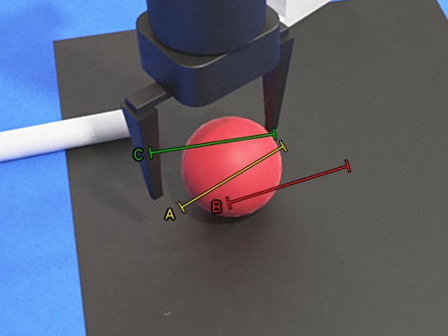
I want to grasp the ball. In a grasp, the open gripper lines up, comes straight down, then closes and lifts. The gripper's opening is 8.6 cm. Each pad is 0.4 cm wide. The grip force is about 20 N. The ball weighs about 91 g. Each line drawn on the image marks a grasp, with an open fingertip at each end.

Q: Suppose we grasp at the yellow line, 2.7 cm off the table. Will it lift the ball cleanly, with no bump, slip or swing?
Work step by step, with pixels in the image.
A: Open fingertips: (181, 207) and (283, 146)
Way in: clear.
The fingers overlap it by 3.9 cm from their tips.
Width at the pads: 6.5 cm
Once gripped, the pads press on it head-on.
Weight: about 91 g
Center of mass: (231, 166), 0.3 cm horizontally from the middle of where it's gripped
The pads can hold that.
Answer: Yes.
